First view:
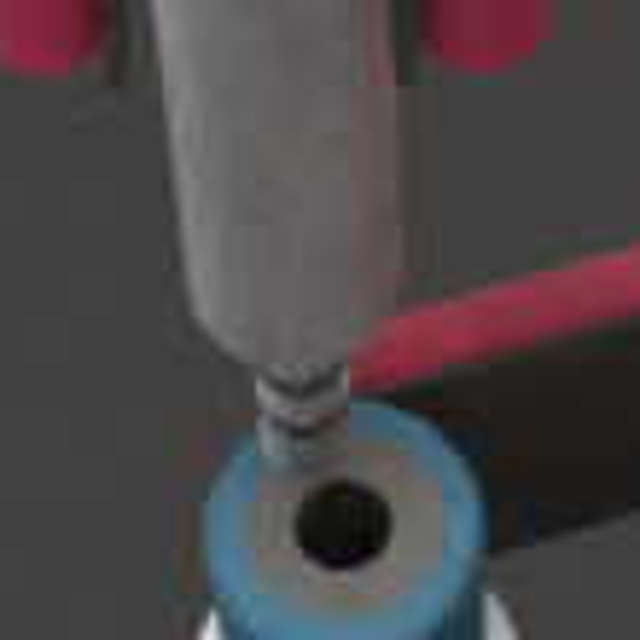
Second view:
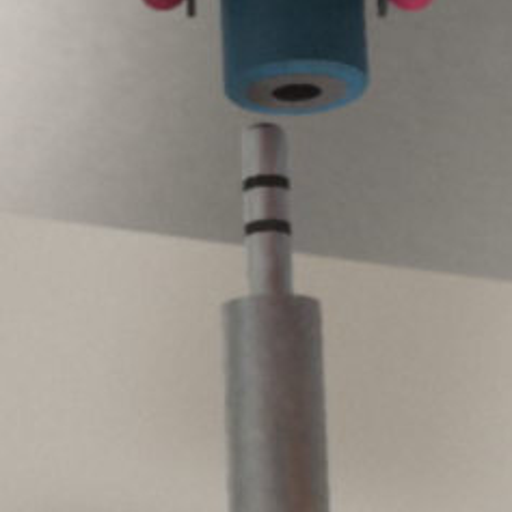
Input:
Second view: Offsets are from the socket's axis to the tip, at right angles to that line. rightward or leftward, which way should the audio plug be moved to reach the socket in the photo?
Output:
rightward

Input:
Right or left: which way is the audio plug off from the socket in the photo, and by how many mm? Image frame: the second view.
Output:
Left, 3 mm

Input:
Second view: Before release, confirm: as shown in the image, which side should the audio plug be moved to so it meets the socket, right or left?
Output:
Right
